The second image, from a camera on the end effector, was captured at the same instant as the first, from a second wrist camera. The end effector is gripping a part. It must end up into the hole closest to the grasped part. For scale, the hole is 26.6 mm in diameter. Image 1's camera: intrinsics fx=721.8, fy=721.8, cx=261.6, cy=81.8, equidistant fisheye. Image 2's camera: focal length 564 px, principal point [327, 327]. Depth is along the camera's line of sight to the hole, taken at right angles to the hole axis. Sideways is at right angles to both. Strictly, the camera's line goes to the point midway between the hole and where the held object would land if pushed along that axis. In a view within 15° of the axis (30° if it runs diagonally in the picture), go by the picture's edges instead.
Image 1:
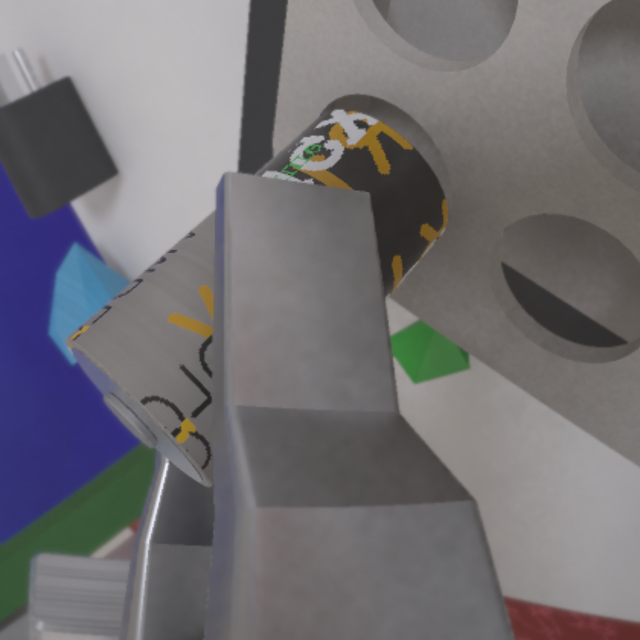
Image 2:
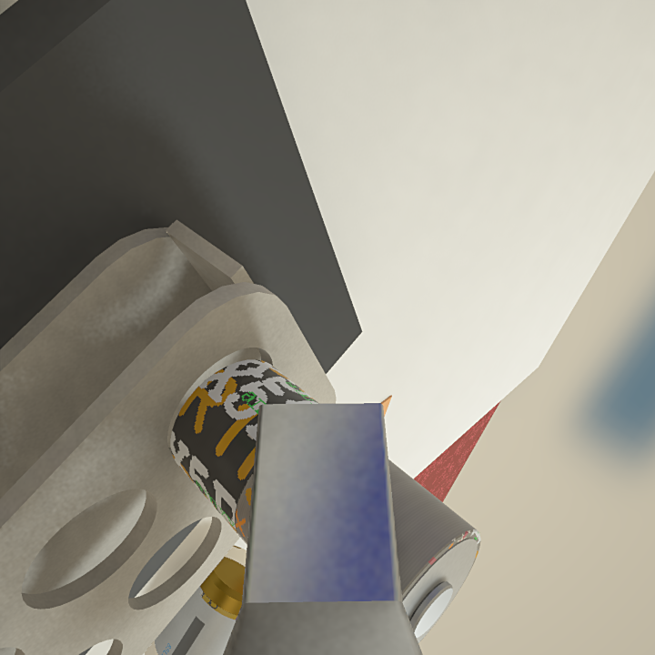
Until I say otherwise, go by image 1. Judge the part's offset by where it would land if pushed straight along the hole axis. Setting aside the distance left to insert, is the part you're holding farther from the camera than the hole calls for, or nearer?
Nearer
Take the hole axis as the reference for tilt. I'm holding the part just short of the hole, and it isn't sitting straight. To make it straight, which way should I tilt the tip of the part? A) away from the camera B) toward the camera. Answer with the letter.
A
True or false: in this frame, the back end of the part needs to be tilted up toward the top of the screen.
True
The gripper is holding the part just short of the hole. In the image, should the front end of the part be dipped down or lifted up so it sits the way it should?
down
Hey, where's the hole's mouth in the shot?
[379, 172]
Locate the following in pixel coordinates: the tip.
[377, 178]
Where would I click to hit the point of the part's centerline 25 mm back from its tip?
[267, 290]
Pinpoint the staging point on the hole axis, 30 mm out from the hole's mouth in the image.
[243, 279]
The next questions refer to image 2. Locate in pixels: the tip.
[229, 416]
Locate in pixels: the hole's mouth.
[224, 404]
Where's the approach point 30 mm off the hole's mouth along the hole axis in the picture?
[337, 504]
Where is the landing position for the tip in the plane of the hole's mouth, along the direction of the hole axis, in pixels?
[221, 410]
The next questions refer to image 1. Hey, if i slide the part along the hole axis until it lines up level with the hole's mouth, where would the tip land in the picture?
[385, 171]
